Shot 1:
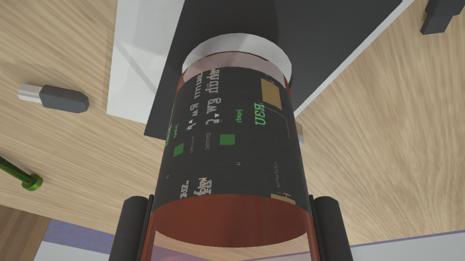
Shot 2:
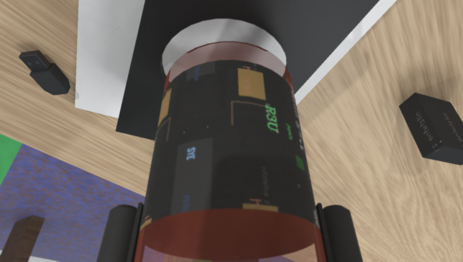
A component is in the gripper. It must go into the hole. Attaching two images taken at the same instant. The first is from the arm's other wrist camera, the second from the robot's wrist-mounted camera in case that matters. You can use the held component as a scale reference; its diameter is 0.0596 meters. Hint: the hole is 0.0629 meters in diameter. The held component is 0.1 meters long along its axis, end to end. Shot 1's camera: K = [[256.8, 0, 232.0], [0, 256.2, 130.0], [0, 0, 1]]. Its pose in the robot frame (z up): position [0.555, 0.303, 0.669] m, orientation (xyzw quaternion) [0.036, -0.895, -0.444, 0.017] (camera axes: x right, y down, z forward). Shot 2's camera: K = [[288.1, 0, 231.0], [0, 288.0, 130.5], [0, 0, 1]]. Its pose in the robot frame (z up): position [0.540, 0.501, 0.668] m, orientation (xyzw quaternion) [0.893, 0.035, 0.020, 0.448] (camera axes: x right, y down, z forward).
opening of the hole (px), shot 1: (236,83)
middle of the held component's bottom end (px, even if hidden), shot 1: (233,95)
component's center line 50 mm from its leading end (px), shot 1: (231,178)
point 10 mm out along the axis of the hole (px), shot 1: (237,95)
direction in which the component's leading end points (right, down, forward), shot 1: [0.01, -0.79, 0.62]
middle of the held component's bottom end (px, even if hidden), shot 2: (228,90)
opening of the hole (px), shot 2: (224,75)
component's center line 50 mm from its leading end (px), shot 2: (229,186)
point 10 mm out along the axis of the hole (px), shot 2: (224,89)
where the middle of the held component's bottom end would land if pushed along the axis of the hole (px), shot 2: (228,75)
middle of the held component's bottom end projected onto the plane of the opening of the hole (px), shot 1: (233,83)
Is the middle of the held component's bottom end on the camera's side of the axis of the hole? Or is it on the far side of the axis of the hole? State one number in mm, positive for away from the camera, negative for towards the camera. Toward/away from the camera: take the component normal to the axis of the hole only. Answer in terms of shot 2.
0.1
